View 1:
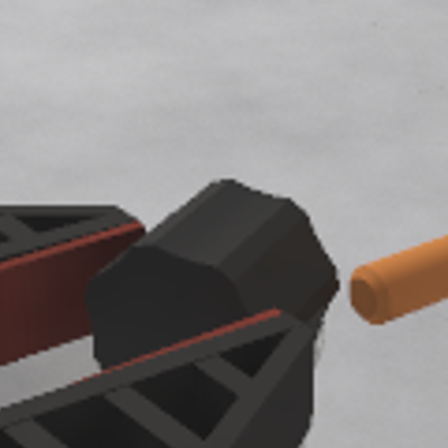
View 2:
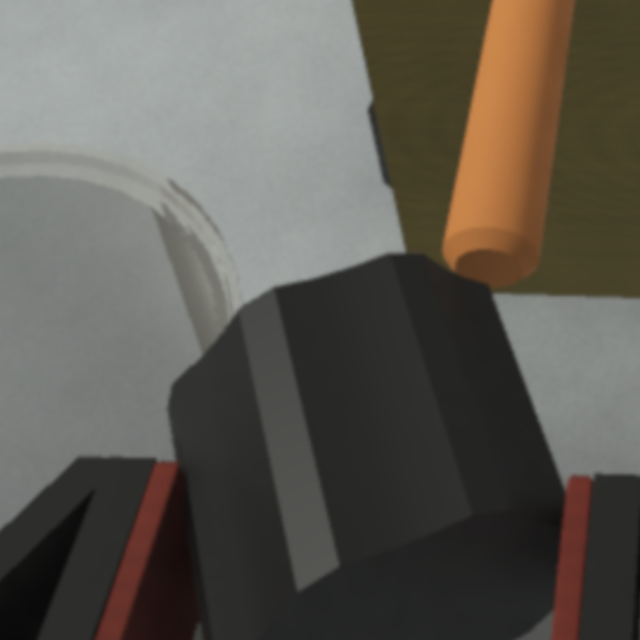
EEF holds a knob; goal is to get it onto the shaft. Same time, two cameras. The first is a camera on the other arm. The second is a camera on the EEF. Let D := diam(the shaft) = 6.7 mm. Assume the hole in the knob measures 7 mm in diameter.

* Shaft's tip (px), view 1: (362, 298)
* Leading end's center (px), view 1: (252, 266)
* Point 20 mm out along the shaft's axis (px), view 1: (208, 356)
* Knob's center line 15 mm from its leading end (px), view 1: (183, 331)
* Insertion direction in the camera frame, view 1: [0.69, -0.28, 0.67]
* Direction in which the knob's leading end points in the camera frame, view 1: [0.30, -0.43, 0.85]
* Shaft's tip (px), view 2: (488, 268)
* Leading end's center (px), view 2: (338, 358)
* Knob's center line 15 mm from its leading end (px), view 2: (401, 595)
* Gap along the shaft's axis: 9 mm
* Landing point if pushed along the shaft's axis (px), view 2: (369, 238)
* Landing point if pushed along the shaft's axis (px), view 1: (316, 244)
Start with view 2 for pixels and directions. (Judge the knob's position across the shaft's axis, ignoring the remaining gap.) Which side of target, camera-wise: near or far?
Near.
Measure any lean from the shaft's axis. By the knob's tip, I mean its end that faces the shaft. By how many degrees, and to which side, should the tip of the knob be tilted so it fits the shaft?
26° to the right
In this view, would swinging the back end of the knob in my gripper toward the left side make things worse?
No
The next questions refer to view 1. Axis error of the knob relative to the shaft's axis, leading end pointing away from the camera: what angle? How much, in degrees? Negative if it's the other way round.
22
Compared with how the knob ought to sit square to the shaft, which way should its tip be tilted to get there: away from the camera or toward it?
Toward it
